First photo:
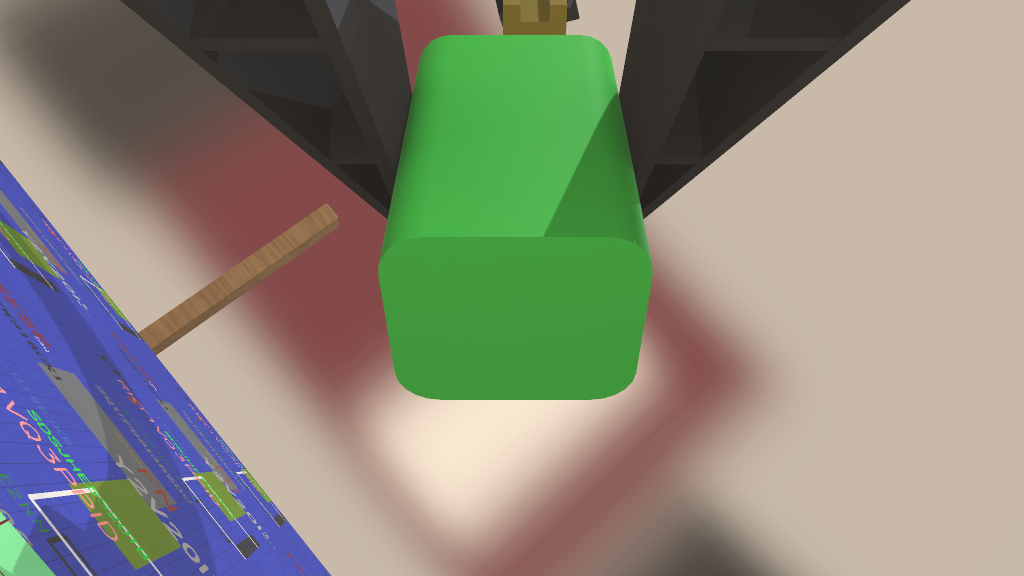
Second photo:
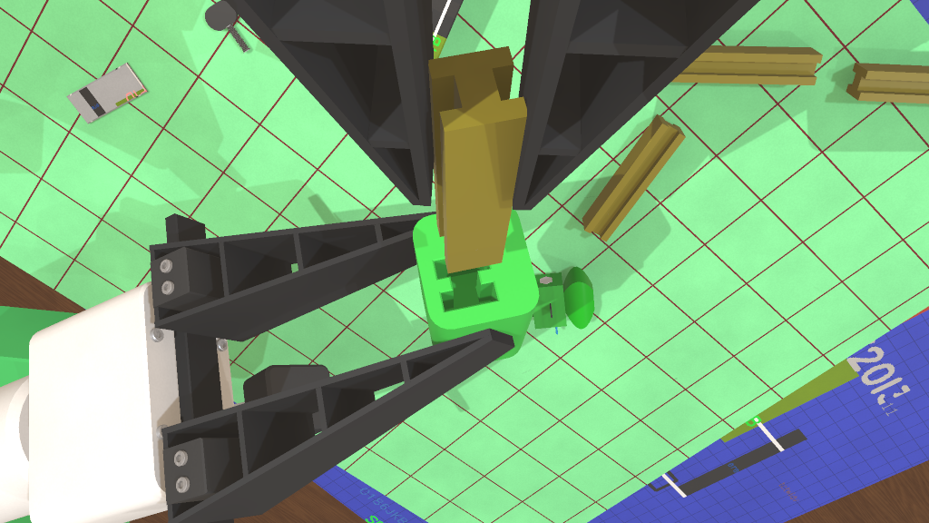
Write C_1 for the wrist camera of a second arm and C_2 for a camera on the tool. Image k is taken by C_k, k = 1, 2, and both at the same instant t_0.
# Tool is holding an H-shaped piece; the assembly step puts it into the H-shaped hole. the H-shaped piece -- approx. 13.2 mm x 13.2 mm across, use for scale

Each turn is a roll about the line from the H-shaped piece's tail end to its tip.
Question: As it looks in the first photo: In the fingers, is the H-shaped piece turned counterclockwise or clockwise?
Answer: clockwise
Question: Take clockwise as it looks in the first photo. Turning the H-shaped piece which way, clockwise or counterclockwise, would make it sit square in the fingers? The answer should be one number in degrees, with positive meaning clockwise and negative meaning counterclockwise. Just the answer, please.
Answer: -15
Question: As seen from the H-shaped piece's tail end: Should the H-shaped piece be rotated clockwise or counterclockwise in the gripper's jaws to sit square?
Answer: clockwise
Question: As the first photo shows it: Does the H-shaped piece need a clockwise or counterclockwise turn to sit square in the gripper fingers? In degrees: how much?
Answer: counterclockwise, 15 degrees
